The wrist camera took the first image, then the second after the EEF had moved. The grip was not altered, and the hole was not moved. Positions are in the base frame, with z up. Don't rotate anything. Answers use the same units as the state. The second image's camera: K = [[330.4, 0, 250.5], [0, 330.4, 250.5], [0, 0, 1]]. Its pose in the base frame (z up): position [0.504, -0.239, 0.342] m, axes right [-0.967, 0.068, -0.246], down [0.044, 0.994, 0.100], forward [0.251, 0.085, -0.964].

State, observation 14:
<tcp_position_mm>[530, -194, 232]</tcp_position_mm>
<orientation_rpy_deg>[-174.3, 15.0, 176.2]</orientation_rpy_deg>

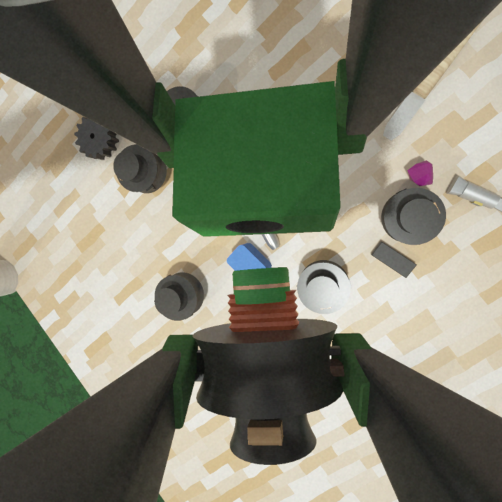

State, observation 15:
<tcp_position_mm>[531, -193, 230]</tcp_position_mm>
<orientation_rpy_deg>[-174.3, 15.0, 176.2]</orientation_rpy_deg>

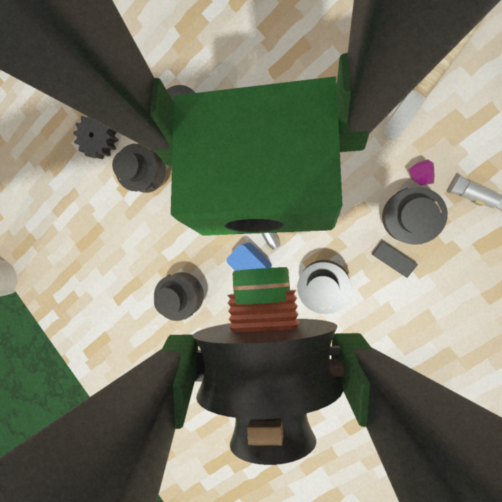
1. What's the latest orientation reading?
[-174.3, 15.0, 176.2]

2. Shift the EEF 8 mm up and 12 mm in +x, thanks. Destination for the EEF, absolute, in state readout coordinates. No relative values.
[543, -193, 238]

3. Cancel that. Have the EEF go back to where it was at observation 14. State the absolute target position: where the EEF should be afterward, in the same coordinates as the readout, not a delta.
[530, -194, 232]
